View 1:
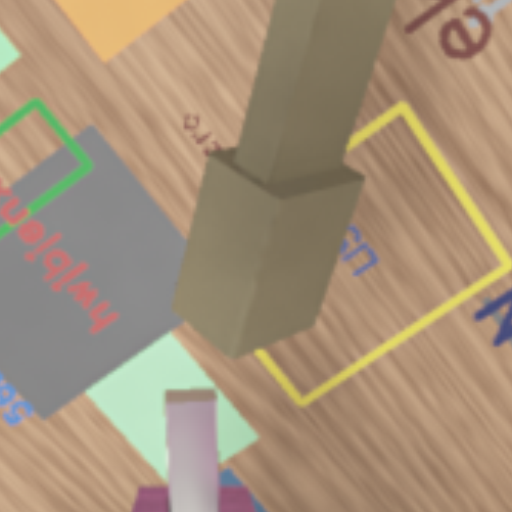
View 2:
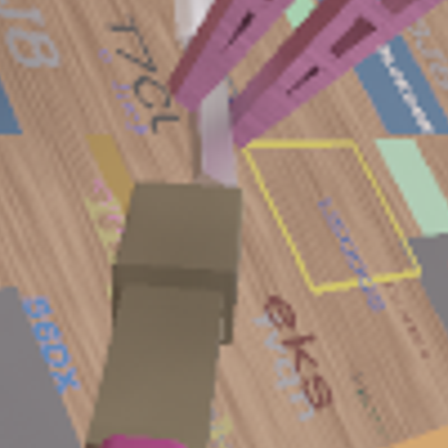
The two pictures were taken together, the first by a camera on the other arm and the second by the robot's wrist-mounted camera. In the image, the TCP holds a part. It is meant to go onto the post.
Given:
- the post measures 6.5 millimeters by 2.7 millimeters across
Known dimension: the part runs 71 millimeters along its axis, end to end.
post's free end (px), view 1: (190, 395)
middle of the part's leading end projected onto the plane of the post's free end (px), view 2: (185, 162)
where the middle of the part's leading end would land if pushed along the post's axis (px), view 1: (243, 397)
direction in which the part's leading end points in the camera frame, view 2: [0.13, -0.49, 0.86]
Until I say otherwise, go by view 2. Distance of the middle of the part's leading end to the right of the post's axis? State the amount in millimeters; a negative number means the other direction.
-3.9
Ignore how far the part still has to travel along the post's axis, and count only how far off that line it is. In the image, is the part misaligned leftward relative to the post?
Yes
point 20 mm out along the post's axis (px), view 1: (185, 248)
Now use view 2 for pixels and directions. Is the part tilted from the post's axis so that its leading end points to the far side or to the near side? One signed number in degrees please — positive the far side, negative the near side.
+12.3
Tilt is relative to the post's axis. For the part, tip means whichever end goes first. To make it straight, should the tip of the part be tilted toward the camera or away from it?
The tip should be tilted 12.3° toward the camera.
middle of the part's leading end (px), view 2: (188, 217)
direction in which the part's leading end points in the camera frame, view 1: [-0.21, 0.85, 0.47]
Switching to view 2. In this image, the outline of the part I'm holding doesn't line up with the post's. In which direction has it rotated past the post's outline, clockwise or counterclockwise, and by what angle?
Counterclockwise, 38.5°.
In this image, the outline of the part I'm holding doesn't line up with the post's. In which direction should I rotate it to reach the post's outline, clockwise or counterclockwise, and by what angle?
Clockwise, 38.5°.
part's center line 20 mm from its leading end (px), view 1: (289, 163)
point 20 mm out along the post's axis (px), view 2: (223, 292)
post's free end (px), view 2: (215, 188)
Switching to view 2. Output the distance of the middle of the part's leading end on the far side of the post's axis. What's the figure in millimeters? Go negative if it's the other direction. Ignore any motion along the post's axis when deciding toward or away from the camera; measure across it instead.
-5.1
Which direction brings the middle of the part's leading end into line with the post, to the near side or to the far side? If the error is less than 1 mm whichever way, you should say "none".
far side
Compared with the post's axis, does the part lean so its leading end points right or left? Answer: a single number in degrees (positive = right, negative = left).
+6.5
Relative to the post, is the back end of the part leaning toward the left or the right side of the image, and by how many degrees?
Toward the left side, 6.5 degrees
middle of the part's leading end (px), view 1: (243, 318)
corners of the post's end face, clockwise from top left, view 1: (163, 390), (215, 387), (217, 400), (164, 403)
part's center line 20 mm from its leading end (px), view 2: (173, 305)
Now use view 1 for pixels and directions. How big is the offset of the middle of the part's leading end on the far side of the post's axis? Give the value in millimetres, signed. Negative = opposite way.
-0.6
